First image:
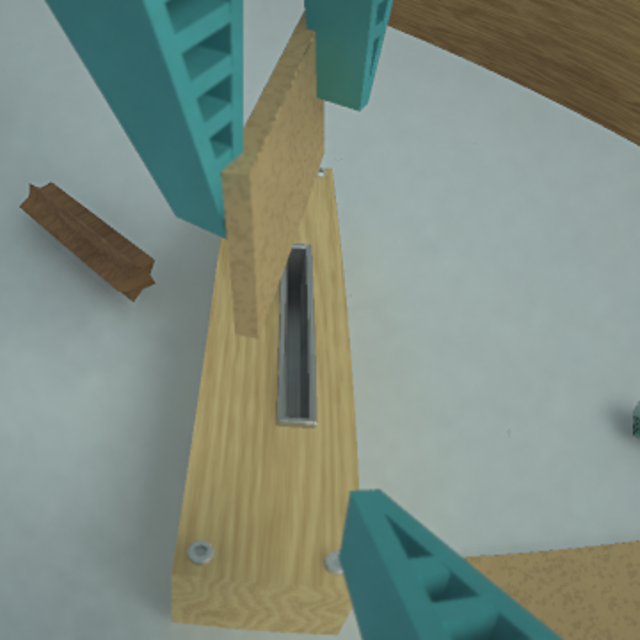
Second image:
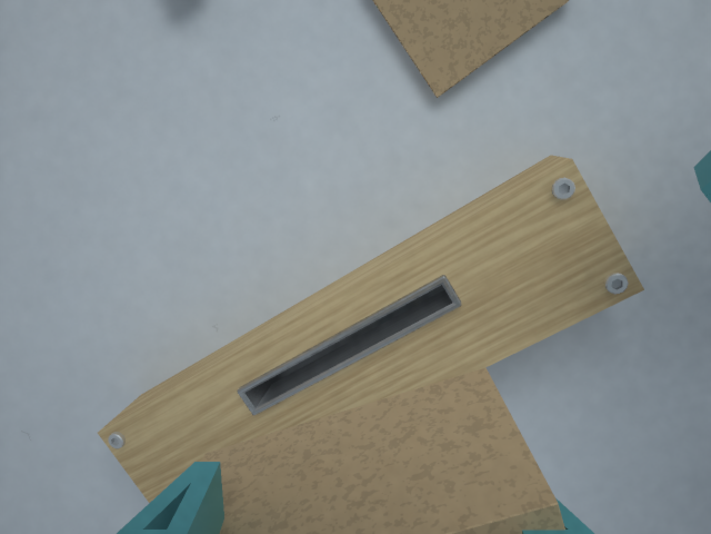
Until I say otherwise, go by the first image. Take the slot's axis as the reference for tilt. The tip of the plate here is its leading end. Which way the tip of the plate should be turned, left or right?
It should be turned to the left.
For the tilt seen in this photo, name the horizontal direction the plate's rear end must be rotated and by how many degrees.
Right, 5°
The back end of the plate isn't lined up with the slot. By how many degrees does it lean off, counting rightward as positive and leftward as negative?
-5°
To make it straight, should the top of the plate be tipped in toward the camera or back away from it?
It should be tipped 7 degrees back away from the camera.
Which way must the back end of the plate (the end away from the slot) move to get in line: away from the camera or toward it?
Away from the camera
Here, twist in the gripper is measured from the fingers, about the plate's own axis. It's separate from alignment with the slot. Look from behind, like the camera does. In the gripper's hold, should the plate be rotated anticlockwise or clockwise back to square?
It should be rotated clockwise by 19 degrees.
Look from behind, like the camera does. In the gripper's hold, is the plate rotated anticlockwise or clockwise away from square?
It's rotated anticlockwise by 19 degrees.
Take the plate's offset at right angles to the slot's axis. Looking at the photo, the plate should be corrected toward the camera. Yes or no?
No
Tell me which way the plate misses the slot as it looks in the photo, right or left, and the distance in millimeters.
Left, 6 millimeters
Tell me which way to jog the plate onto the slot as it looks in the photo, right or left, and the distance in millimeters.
Right, 6 millimeters
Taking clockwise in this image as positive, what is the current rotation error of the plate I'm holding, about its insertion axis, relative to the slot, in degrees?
+14°
